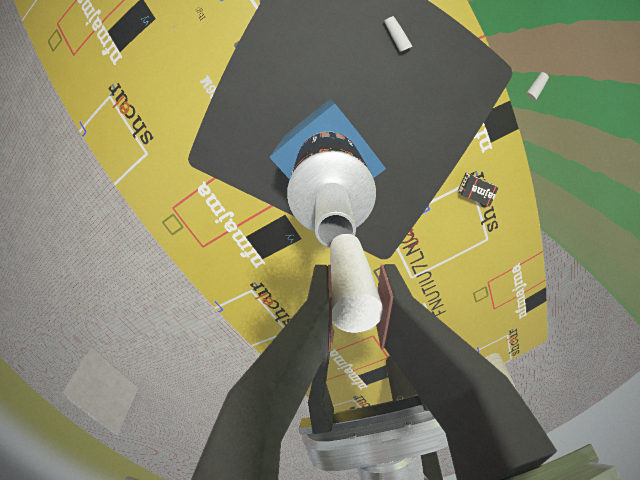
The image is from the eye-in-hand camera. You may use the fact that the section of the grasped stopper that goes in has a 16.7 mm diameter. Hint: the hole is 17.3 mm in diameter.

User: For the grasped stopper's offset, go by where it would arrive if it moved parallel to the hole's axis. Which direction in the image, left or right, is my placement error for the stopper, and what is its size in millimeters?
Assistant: Right, 3.7 mm
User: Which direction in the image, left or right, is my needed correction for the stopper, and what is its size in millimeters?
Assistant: Left, 3.7 mm
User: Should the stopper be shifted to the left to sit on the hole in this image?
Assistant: Yes
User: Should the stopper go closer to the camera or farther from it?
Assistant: Closer
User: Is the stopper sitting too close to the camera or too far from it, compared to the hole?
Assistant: Too far
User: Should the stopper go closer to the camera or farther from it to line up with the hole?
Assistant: Closer
